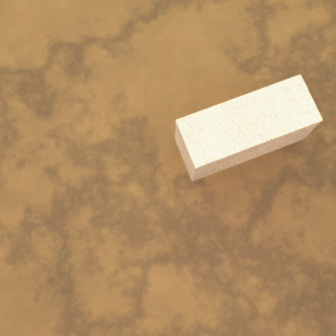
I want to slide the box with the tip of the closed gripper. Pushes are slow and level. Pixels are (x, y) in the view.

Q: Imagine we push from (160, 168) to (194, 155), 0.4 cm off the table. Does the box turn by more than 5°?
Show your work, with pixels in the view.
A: In the view, it goes mostly right.
The center of mass is at (243, 130). Projected to the push's height, it's at (239, 137).
The push's line passes through the center of mass.
Pushing right, through the center of mass, slides it with almost no turn.
Answer: No.
